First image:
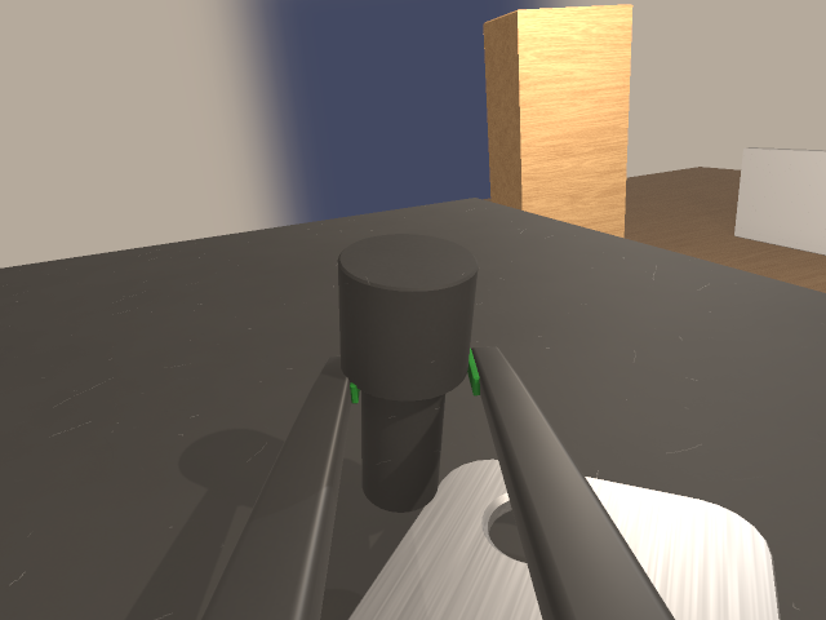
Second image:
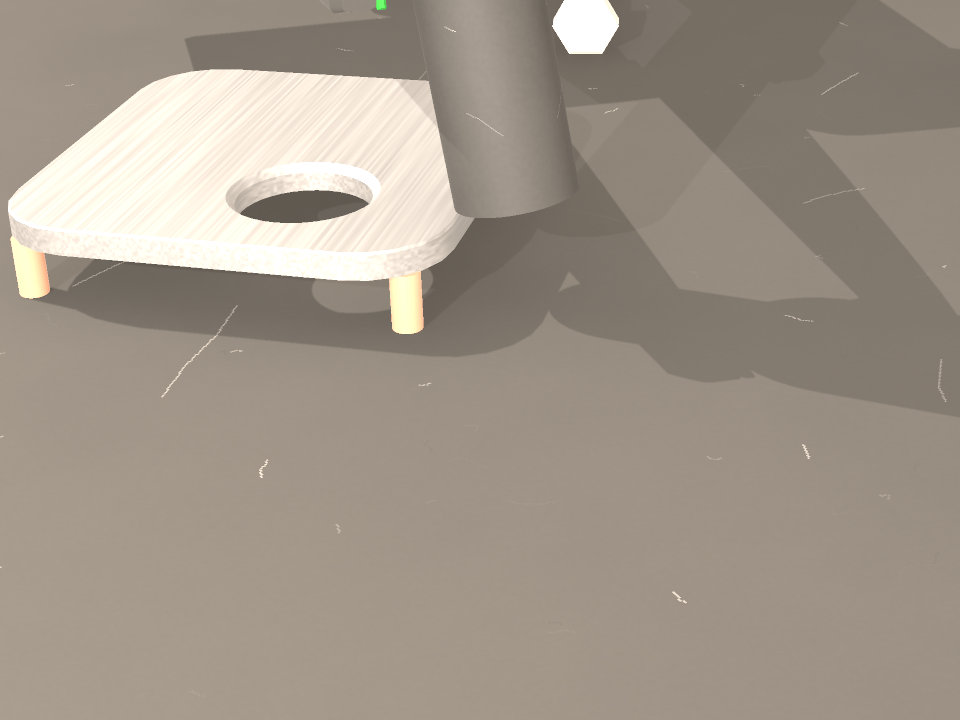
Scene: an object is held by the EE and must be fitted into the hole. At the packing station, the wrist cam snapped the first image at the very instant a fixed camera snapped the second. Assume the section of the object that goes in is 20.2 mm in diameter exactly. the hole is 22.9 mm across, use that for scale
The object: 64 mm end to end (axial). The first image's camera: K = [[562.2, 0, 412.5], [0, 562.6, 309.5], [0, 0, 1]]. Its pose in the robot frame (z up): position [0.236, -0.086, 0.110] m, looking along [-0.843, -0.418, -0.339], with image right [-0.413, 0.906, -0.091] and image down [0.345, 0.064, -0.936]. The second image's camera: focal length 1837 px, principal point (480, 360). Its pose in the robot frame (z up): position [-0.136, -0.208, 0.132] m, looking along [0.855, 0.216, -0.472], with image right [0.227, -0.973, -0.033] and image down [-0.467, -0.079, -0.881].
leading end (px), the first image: (400, 482)
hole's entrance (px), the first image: (535, 523)
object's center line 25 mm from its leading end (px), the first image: (402, 407)
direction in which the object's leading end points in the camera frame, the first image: [-0.04, 0.88, 0.47]
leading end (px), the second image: (516, 196)
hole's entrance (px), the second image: (303, 191)
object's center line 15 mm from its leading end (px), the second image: (499, 105)
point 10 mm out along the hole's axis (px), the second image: (298, 134)
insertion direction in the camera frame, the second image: [0.03, 0.88, 0.47]
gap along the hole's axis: 2.1 mm
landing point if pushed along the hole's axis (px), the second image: (517, 208)
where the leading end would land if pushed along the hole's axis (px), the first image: (400, 489)
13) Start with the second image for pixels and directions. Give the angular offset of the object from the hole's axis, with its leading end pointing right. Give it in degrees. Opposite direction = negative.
8
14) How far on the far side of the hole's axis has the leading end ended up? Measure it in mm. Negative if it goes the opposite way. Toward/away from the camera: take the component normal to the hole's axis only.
-11.8
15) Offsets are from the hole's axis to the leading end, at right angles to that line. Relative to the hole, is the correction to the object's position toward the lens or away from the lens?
Away from the lens
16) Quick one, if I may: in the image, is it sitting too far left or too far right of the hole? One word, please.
right
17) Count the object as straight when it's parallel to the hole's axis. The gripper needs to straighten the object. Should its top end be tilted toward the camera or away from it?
toward
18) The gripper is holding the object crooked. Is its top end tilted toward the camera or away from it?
away
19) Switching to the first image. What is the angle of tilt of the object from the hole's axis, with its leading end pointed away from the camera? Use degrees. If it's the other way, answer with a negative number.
8
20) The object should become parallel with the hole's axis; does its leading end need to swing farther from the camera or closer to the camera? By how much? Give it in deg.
8° closer
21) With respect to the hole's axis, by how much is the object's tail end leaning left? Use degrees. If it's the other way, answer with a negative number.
-8
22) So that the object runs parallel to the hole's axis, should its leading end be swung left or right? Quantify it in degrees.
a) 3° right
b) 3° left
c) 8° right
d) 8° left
c
